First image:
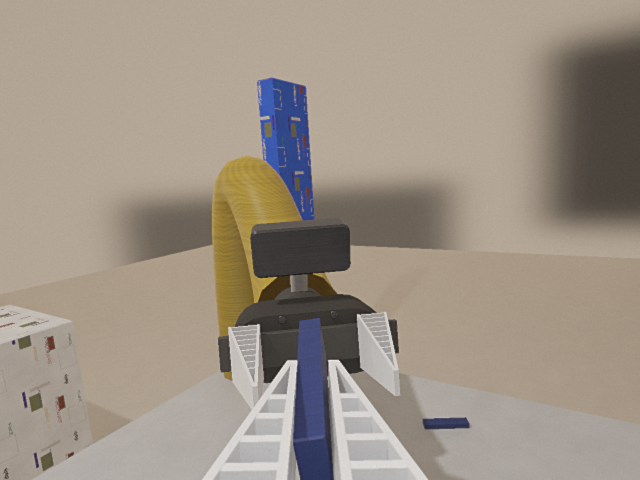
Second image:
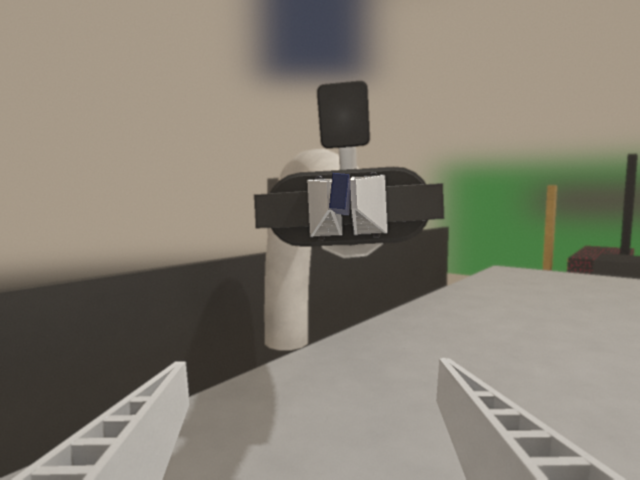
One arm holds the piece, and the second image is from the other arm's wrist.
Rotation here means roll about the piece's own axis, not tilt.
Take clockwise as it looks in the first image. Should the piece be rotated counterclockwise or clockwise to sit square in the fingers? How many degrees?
9 deg clockwise
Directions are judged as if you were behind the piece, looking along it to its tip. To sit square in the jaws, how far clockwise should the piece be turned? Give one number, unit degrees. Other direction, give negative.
9
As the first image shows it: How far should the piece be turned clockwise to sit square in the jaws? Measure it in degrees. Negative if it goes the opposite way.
9
